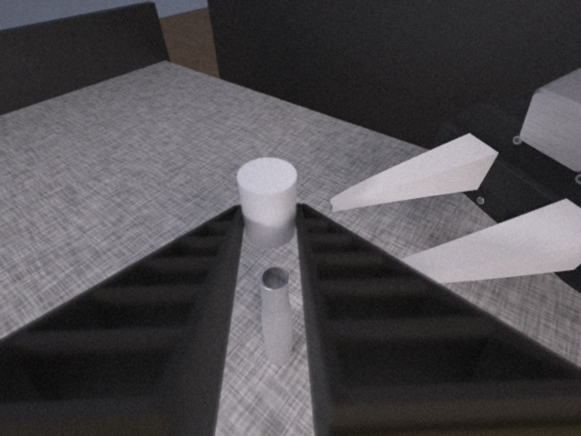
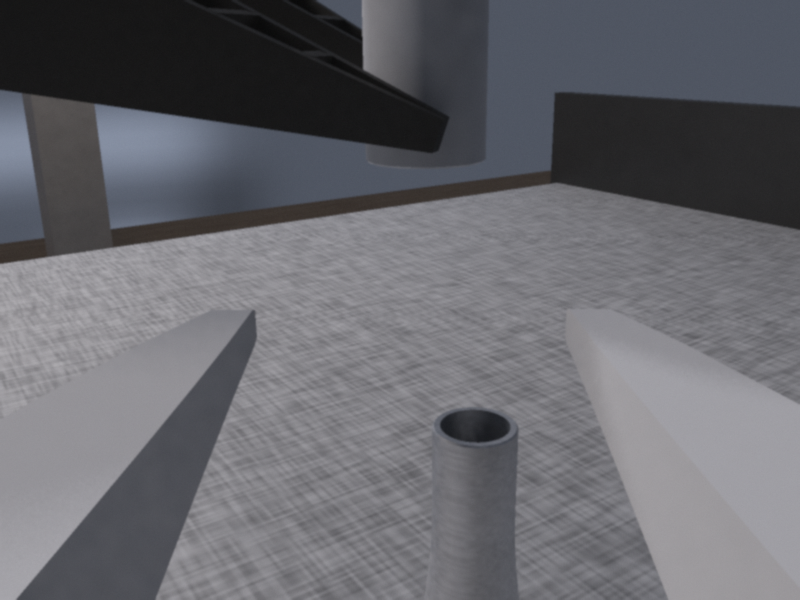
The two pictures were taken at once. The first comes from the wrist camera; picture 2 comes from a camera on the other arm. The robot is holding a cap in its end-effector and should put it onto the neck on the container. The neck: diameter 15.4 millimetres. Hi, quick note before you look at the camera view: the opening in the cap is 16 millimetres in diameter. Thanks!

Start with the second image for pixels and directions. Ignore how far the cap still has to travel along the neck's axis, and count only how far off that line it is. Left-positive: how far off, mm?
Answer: 9 mm

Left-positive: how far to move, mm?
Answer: -9 mm

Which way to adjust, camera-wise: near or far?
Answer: Near.

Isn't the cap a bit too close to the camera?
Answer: No
